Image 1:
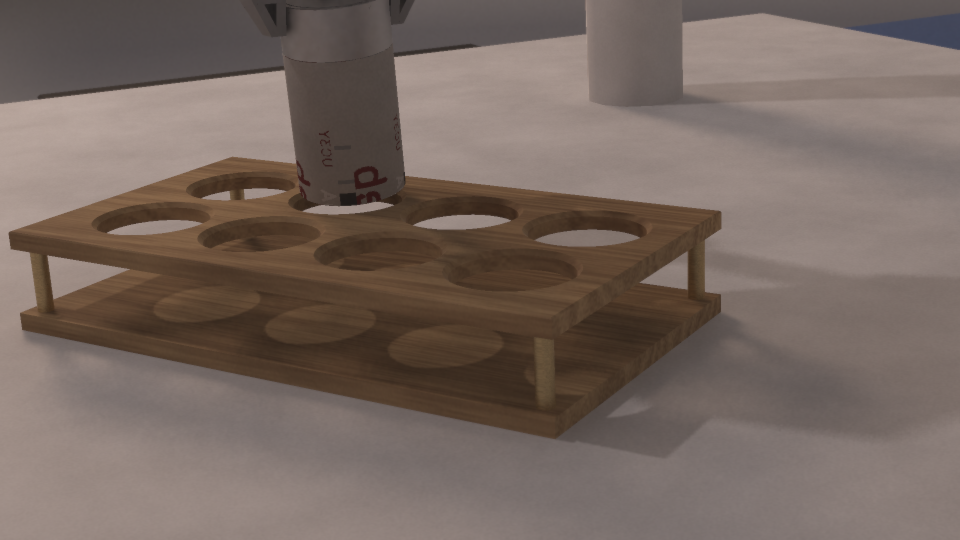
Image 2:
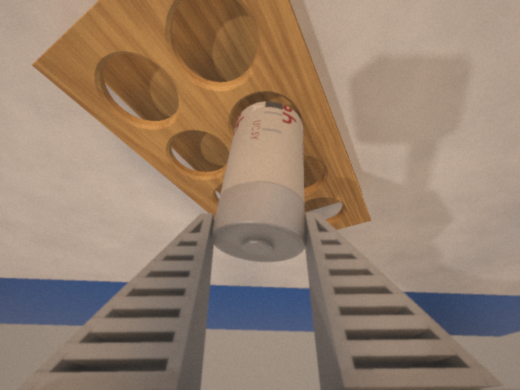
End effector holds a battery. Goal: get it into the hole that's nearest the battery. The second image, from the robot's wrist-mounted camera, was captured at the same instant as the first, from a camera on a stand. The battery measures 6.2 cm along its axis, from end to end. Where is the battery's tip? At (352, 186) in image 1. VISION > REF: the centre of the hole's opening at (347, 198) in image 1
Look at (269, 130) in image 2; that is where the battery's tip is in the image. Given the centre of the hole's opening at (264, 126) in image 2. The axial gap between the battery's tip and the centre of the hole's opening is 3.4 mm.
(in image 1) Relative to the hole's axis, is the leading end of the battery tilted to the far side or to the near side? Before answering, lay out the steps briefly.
Leading end at (352, 186)
50 mm back along its center line: (335, 30)
If it were straight, that would be at (341, 25)
The difference has a component of 2.9 px to the near side
At about 0.49 px/mm, that's 2.9 / 0.49 = 5.9 mm
Its rear end leans asin(5.9 / 50) = 7° that way, so its leading end points to the far side
Answer: Far side

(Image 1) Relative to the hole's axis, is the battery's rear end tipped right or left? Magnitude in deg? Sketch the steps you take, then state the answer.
Leading end at (352, 186)
50 mm back along its center line: (335, 30)
If it were straight, that would be at (341, 25)
The difference has a component of 6.1 px left
At about 3.35 px/mm, that's 6.1 / 3.35 = 1.8 mm
Its rear end leans asin(1.8 / 50) = 2° that way, so its leading end points right
Answer: 2 degrees left

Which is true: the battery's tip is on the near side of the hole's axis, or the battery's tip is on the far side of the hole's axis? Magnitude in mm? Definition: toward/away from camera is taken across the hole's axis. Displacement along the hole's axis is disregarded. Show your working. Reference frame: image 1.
Image 1: leading end at (352, 186), hole at (347, 198)
Image 2: leading end at (269, 130), hole at (264, 126)
Let g be the gap along the axis, d the offset away from image 1's camera, and s the offset to the right in image 1
s ≈ 1.9 mm
In image 1 it looks 3.4 mm out along the axis: 0.97 g + 0.25 d = 3.4
In image 2 it looks 2.0 mm out along the axis: 0.56 g - 0.75 d + 0.35 s = 2.0
Solving: g = 3.3 mm, d = 0.7 mm
Answer: 0.7 mm to the far side
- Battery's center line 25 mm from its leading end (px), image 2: (265, 168)
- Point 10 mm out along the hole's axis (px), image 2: (264, 138)
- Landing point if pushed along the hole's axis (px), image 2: (268, 126)
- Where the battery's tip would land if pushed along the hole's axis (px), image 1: (353, 197)

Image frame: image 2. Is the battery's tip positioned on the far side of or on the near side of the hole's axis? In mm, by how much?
0.2 mm to the far side
